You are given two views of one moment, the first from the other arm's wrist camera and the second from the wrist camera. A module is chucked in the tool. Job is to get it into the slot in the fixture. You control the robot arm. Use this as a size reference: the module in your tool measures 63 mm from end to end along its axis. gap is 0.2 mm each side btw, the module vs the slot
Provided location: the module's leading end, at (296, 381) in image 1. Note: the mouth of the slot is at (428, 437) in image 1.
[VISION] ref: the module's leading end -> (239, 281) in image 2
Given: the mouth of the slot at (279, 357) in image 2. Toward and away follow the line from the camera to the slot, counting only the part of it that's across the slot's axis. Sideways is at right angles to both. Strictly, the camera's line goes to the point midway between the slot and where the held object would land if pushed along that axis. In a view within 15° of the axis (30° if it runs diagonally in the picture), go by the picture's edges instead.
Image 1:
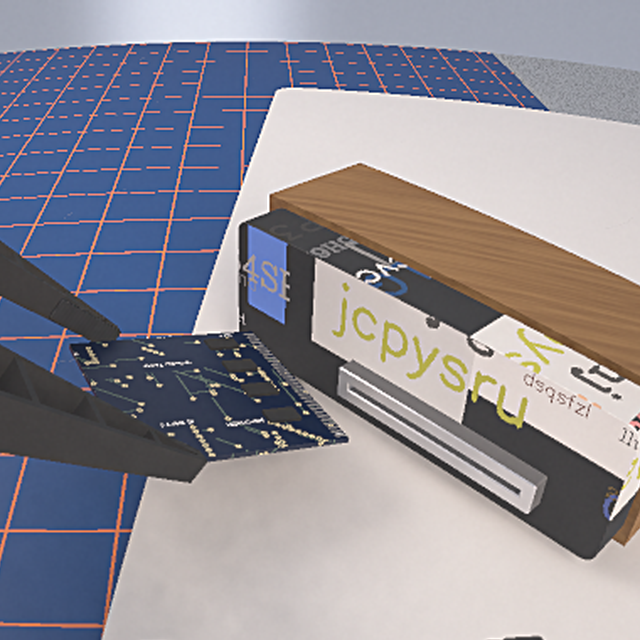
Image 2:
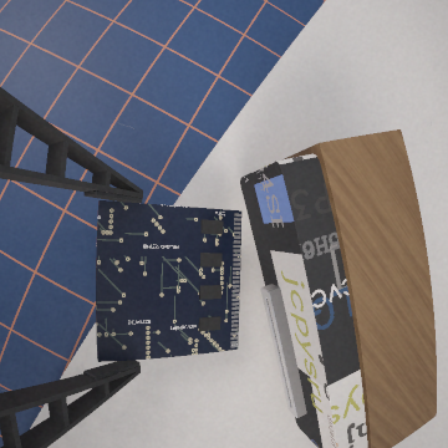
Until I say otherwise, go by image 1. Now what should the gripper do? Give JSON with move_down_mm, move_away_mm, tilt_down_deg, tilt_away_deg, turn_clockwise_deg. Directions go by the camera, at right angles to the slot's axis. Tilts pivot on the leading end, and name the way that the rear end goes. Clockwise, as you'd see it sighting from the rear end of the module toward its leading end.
{"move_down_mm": 35.2, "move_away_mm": -26.5, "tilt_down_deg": 21, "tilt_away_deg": 0, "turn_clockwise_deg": 0}

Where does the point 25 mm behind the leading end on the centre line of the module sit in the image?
(223, 388)

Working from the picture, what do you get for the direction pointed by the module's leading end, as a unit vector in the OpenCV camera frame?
[0.84, -0.12, 0.52]

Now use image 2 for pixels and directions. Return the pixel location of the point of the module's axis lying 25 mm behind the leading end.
(187, 282)

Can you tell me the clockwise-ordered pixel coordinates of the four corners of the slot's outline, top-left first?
(265, 299), (267, 299), (291, 407), (290, 406)

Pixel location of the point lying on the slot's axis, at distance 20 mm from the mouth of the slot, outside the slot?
(242, 371)

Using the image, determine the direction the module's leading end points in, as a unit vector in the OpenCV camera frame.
[0.89, 0.06, 0.45]

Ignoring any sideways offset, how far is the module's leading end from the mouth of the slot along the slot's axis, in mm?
10.7 mm

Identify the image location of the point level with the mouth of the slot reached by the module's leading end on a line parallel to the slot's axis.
(261, 274)

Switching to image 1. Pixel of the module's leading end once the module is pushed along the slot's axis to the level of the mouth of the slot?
(320, 368)
